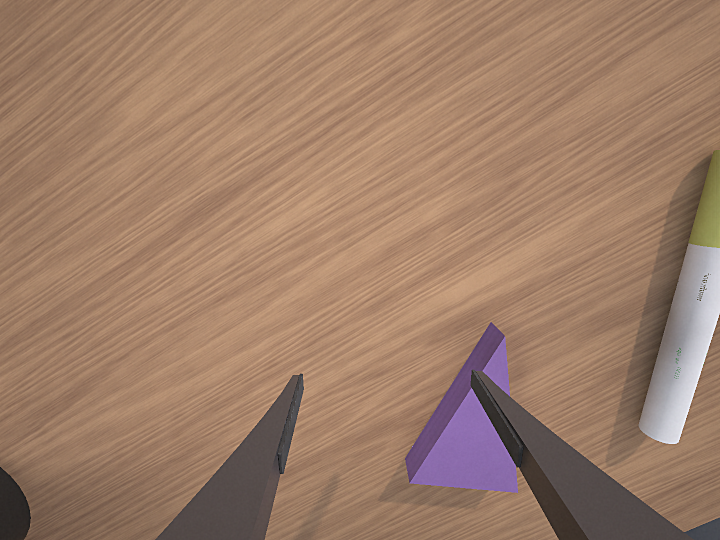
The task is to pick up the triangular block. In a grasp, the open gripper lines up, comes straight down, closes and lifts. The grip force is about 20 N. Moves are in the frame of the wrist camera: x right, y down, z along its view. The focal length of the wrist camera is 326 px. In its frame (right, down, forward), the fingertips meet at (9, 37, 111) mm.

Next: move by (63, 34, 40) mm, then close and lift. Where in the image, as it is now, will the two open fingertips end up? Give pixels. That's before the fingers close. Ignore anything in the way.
(455, 426) and (577, 422)

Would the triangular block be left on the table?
Yes.

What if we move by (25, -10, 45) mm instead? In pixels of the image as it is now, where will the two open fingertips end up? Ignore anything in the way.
(371, 329) and (490, 326)

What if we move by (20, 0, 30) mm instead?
(362, 357) and (494, 354)

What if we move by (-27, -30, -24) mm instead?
(186, 298) and (401, 294)

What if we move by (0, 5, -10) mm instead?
(297, 410) and (482, 405)
